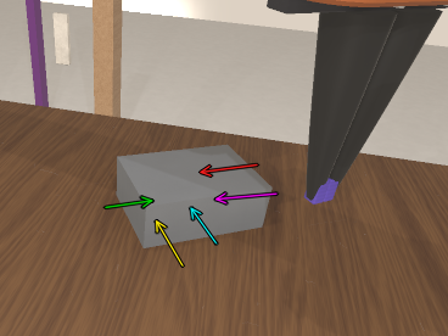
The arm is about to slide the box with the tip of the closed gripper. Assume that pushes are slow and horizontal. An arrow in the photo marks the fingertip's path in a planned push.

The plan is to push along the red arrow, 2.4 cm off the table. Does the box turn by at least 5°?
Yes.
